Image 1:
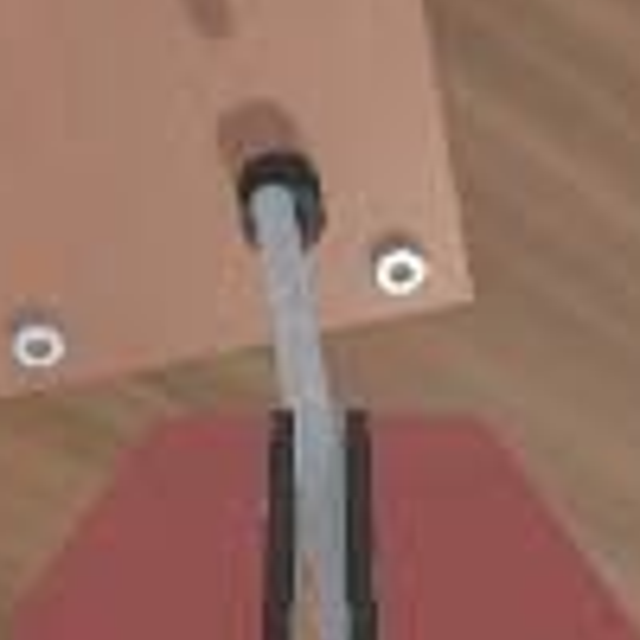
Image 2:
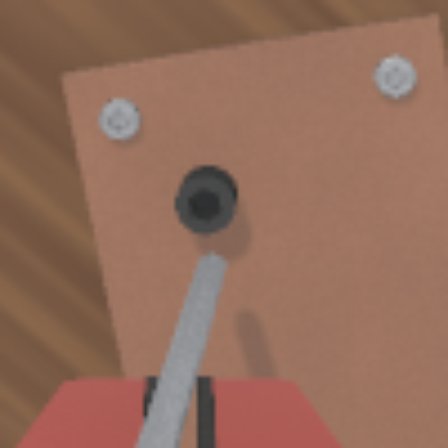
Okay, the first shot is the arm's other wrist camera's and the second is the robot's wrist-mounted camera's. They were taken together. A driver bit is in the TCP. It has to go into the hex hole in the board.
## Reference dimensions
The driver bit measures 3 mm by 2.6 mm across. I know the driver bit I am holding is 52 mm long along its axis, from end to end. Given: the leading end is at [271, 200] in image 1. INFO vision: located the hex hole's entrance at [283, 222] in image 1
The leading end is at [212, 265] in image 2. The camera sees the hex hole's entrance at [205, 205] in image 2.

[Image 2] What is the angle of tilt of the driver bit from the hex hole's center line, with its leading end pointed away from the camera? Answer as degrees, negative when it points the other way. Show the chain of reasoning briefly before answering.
If it were straight, the driver bit would be seen about 19° from end-on
It's seen about 19° from end-on
Its tail end leans 19 - 19 = 0°
Answer: 0
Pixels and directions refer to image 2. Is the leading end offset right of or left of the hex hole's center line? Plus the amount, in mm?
2.3 mm right
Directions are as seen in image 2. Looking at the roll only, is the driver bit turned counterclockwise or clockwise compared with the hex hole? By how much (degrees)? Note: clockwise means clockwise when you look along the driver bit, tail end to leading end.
Can't tell exactly from this view: probably between 38° clockwise and 1° clockwise. I'd look again from closer, or from another side.
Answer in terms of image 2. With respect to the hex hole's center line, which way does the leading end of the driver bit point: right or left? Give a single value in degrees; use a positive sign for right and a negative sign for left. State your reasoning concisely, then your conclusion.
Leading end at [212, 265]
30 mm back along its center line: [176, 384]
If it were straight, that would be at [183, 384]
The difference has a component of 6.9 px left
At about 12.6 px/mm, that's 6.9 / 12.6 = 0.5 mm
Its tail end leans asin(0.5 / 30) = 1° that way, so its leading end points right
Answer: 1
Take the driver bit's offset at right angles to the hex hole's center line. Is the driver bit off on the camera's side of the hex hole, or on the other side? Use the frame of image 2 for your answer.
the other side
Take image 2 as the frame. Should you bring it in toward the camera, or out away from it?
In toward the camera
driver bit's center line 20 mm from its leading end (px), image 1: [304, 390]
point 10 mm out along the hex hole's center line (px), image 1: [295, 308]
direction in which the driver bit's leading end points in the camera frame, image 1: [-0.12, -0.63, 0.77]
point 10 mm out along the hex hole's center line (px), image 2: [196, 233]
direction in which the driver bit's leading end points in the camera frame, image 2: [0.12, -0.35, 0.93]
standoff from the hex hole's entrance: 4.2 mm
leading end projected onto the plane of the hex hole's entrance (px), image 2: [215, 253]
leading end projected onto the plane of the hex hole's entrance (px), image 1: [267, 165]
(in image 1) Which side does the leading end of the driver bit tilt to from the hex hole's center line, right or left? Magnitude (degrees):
1° left
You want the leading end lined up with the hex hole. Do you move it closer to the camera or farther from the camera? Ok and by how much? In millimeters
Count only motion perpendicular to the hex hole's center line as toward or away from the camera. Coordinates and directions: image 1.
5.2 mm farther
